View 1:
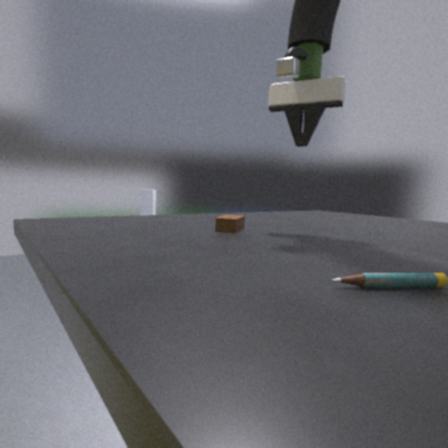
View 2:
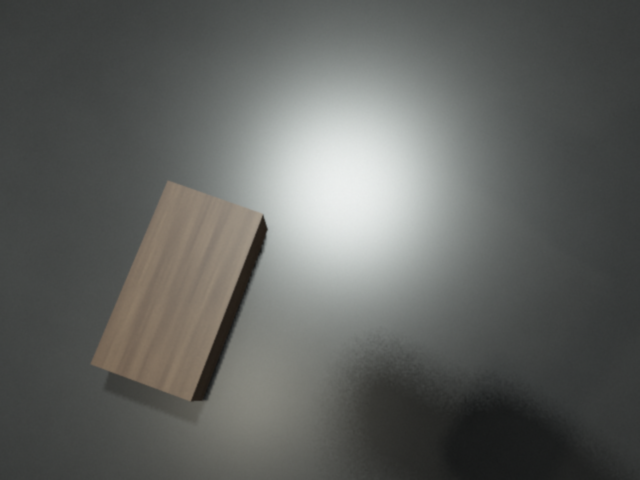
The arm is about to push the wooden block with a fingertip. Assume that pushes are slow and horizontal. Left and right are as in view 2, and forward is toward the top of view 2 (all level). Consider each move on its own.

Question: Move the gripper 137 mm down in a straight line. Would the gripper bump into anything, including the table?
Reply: No

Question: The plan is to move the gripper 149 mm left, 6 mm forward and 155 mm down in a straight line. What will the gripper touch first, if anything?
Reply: The wooden block

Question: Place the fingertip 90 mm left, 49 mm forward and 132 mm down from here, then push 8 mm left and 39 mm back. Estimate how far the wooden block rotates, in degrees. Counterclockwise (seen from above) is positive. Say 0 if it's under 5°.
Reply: -10

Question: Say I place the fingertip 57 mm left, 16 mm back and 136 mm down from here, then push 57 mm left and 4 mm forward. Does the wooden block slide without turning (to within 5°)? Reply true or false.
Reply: true

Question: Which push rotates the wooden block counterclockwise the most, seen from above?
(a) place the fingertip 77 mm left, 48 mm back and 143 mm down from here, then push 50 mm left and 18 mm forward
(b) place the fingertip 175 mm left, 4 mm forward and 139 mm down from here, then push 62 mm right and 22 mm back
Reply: (b)

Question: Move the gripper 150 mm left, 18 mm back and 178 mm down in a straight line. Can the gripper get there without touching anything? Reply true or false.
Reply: false
